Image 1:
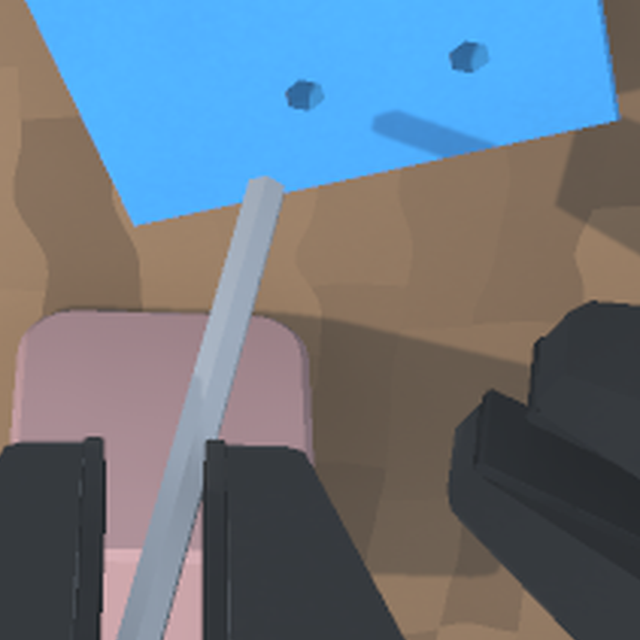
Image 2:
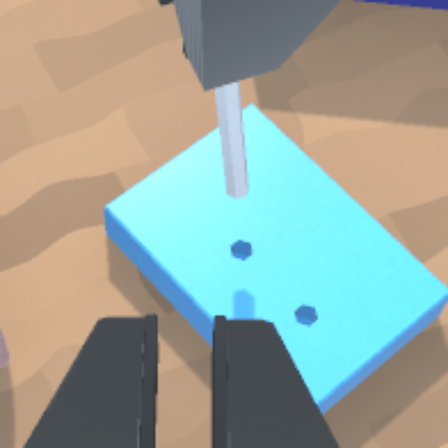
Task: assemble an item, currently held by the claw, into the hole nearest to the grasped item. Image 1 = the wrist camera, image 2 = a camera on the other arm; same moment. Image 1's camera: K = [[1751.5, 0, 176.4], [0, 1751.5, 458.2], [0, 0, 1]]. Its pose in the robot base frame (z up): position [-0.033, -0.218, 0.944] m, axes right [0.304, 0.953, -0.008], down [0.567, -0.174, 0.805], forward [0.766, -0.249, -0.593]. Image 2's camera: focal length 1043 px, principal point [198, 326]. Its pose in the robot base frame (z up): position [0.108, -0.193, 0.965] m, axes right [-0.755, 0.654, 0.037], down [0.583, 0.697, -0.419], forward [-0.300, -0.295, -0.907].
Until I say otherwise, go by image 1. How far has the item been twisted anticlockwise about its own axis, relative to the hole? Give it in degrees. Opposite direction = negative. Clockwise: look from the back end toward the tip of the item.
-18.9

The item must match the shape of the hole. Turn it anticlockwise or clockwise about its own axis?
Anticlockwise
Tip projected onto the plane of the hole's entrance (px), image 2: [232, 231]
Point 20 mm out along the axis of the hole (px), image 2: [254, 166]
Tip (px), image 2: [237, 191]
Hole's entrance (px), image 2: [241, 250]
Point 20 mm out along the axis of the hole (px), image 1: [314, 293]

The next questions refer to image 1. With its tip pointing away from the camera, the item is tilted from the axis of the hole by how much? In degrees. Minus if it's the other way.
-2.0
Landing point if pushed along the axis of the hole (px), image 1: [263, 94]
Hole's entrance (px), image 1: [304, 95]
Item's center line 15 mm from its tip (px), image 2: [228, 101]
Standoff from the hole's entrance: 9.9 mm
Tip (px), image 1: [266, 188]
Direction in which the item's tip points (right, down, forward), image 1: [0.23, -0.81, 0.53]
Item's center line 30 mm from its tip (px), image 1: [169, 534]

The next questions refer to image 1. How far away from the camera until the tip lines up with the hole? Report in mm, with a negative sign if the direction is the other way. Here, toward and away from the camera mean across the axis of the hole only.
0.3

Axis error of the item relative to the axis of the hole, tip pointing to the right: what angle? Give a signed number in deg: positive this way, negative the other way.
13.2

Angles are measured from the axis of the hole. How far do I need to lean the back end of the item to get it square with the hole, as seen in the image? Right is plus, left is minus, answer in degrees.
13.2°

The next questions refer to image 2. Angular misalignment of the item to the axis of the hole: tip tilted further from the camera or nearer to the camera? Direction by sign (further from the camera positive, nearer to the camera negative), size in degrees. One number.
-9.6

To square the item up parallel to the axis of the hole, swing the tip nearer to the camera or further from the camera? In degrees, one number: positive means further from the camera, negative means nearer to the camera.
9.6
